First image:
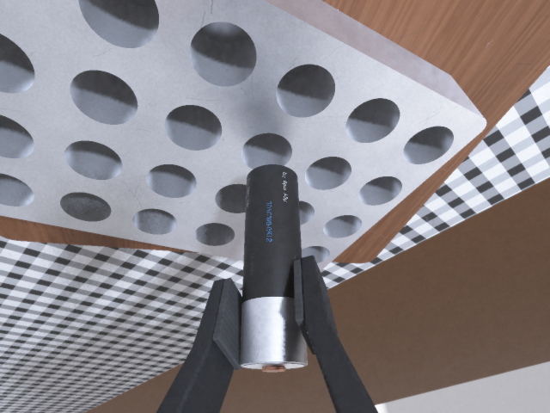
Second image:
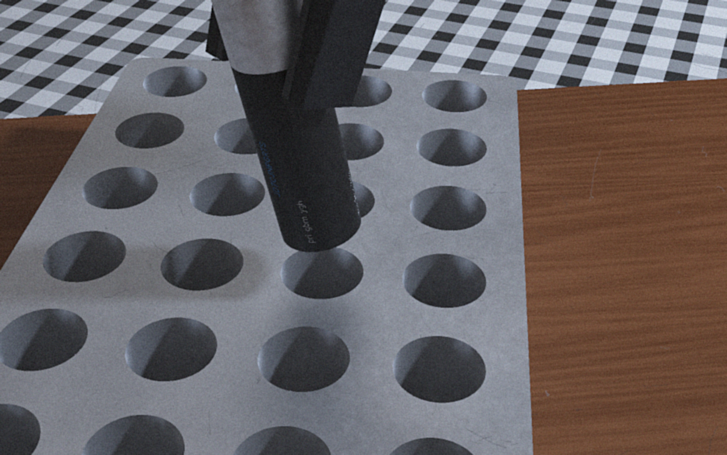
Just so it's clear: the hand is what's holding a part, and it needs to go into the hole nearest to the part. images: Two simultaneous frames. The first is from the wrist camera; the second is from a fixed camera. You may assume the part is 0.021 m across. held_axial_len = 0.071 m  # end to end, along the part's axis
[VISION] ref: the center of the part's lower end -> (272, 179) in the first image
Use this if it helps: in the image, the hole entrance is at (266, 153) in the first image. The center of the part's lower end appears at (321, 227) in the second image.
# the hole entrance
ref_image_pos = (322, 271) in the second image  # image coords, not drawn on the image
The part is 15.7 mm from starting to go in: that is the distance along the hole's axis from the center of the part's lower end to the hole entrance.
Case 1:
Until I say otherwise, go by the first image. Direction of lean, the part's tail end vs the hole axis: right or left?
left

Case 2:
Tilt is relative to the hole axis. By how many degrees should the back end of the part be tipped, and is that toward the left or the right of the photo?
5.1°, toward the right.

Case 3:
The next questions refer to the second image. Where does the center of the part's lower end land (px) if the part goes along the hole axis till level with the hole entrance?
(323, 274)

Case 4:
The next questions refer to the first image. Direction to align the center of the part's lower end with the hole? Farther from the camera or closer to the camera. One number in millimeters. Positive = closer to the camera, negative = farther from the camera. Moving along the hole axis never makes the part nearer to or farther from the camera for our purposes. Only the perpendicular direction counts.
0

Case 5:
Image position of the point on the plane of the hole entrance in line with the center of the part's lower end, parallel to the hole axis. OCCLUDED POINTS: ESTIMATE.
(269, 153)

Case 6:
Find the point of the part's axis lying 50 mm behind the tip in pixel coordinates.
(273, 301)

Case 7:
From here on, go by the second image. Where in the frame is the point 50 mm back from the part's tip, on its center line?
(275, 55)

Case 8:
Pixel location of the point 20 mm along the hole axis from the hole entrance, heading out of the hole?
(320, 211)

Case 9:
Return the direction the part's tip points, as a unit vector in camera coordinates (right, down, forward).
[0.19, 0.79, 0.59]

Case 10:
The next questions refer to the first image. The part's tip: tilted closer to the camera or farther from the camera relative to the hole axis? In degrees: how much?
closer, 9.6°

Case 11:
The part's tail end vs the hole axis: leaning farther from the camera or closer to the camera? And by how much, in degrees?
farther, 9.6°

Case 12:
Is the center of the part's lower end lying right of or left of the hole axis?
right

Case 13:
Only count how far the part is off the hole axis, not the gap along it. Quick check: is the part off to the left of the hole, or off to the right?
It's off to the right.

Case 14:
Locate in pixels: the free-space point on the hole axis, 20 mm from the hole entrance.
(270, 186)

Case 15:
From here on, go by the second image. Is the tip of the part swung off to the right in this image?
Yes.

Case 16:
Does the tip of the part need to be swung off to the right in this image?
No.

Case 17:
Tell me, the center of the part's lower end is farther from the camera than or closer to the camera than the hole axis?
closer

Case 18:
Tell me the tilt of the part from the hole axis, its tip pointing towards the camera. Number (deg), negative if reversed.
1.0

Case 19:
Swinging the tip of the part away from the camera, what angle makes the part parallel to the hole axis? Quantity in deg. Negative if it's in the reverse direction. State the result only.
1.0
